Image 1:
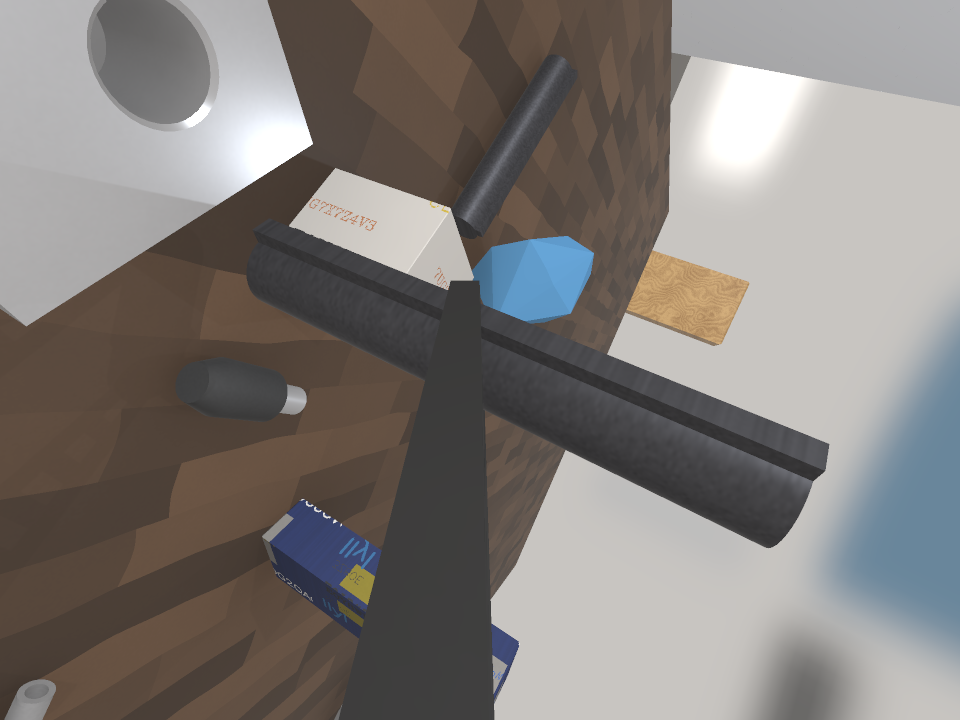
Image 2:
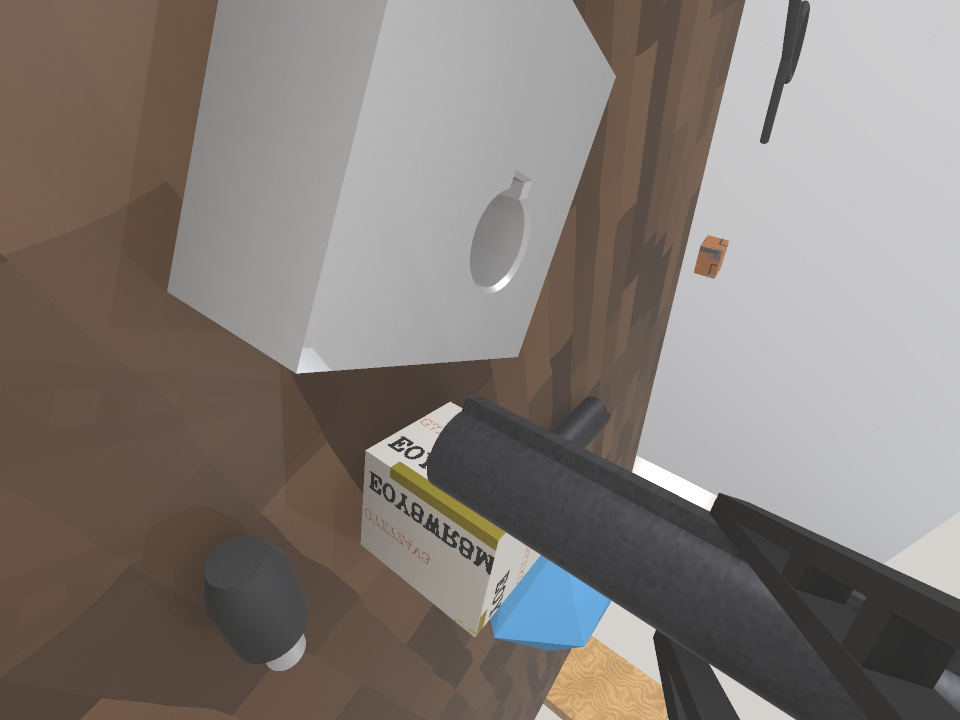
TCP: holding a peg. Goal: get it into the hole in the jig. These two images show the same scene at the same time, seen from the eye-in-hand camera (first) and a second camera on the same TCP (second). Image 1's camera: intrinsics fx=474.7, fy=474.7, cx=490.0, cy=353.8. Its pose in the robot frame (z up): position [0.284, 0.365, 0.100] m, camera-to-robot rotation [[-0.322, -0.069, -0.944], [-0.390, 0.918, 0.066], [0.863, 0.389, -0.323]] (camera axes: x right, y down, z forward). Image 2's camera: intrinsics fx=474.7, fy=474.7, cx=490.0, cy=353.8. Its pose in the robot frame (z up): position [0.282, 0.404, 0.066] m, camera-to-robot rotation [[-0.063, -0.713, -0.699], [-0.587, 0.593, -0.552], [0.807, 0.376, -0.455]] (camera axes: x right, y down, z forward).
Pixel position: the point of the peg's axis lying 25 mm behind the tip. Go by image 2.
x=586, y=523
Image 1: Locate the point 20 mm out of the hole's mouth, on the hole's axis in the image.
x=269, y=96
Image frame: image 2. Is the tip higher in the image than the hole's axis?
no
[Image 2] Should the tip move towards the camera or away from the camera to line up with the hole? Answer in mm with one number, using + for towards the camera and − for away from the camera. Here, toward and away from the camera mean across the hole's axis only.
9.9
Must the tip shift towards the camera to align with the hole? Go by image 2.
yes
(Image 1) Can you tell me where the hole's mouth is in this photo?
x=160, y=63
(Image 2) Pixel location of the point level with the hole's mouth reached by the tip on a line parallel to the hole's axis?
x=443, y=439
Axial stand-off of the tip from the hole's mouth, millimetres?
2.7 mm
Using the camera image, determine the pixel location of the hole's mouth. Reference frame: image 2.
x=502, y=243
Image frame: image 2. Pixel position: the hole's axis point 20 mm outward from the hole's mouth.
x=621, y=282
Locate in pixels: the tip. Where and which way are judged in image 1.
x=280, y=267
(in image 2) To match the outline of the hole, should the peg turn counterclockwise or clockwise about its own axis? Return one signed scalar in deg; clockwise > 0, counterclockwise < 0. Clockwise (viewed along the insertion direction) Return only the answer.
-1
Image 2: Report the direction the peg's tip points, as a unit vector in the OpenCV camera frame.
[-0.81, -0.36, 0.46]
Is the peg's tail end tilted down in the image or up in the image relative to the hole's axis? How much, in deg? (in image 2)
1 degree up
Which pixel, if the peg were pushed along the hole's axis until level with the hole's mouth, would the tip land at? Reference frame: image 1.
x=270, y=262
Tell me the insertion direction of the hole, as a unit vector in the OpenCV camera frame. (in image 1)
[-0.86, -0.39, 0.32]
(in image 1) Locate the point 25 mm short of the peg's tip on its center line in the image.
x=385, y=314
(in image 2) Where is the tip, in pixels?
x=455, y=447
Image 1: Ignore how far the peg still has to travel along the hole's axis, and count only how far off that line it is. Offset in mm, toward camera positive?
-27.0 mm
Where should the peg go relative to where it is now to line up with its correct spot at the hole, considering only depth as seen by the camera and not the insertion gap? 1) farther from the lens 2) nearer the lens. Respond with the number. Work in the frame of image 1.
2
